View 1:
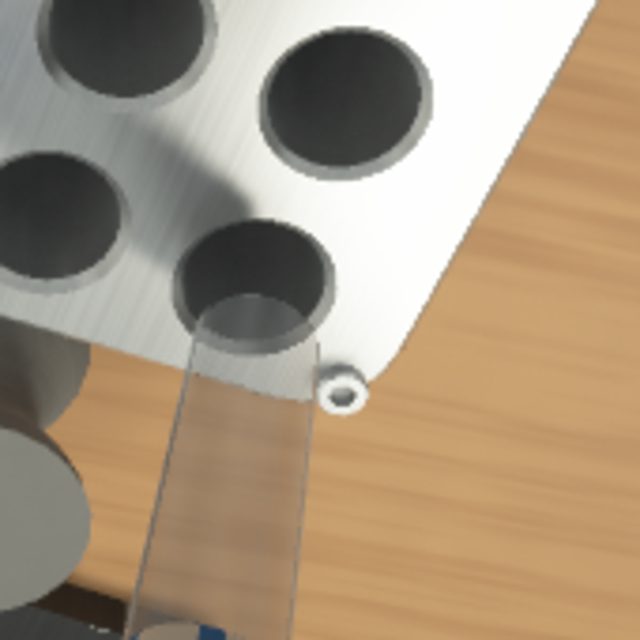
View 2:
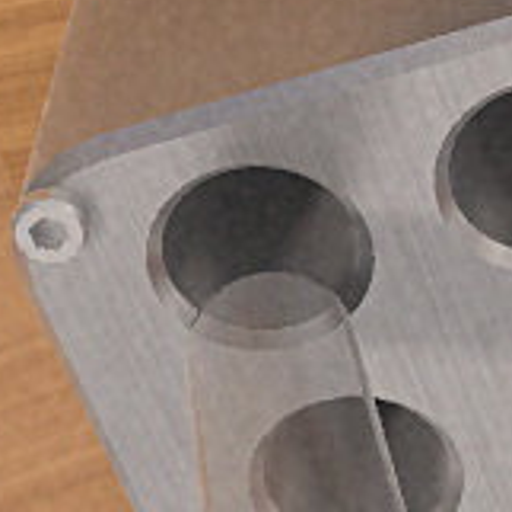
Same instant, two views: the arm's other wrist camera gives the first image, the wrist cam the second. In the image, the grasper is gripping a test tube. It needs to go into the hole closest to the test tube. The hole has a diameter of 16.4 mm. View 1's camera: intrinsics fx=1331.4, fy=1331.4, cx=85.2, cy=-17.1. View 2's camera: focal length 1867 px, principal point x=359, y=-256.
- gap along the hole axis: 10.0 mm
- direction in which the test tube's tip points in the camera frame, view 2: [-0.16, -0.24, 0.96]
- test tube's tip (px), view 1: x=257, y=340
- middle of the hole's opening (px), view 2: x=260, y=259
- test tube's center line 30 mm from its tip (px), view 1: x=219, y=565
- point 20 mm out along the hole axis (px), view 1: x=277, y=411
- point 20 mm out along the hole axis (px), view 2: x=246, y=438
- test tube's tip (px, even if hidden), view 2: x=268, y=343
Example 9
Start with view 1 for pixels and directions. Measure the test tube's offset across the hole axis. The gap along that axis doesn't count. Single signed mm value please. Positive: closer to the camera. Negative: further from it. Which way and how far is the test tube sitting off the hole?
0.9
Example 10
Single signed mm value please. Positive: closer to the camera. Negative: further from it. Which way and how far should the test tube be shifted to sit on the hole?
-0.9
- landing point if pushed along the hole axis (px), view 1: x=246, y=283
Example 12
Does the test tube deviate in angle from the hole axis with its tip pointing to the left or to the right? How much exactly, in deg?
right, 13°
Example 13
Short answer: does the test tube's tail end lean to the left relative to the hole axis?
yes
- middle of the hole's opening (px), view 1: x=254, y=288
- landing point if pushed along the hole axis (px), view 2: x=273, y=259
